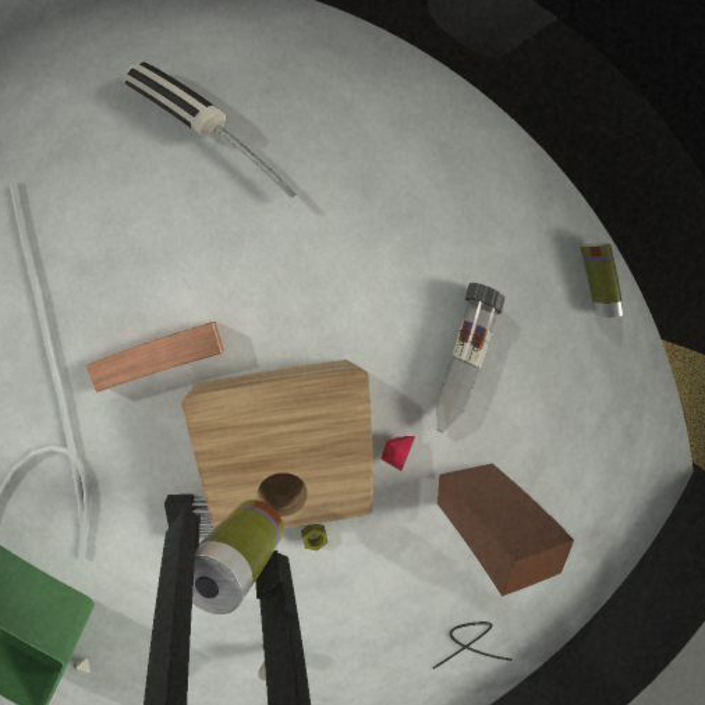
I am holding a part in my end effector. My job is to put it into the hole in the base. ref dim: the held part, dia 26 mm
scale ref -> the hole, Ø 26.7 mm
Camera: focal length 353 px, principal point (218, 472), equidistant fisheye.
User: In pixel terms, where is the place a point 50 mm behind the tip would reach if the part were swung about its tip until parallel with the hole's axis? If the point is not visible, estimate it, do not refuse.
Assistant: (257, 606)
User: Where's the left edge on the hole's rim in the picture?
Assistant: (257, 497)
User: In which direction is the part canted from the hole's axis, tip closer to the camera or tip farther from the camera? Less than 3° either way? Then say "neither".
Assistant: farther
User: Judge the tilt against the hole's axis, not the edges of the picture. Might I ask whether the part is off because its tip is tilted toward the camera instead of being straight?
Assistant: No
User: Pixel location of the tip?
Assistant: (257, 525)
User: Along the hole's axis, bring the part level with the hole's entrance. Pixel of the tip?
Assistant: (256, 498)
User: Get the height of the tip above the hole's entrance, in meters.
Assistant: 0.0252 m
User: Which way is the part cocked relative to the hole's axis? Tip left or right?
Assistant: right
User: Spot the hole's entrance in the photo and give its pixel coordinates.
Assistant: (282, 495)
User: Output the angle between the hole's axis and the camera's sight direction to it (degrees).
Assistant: 30.6°
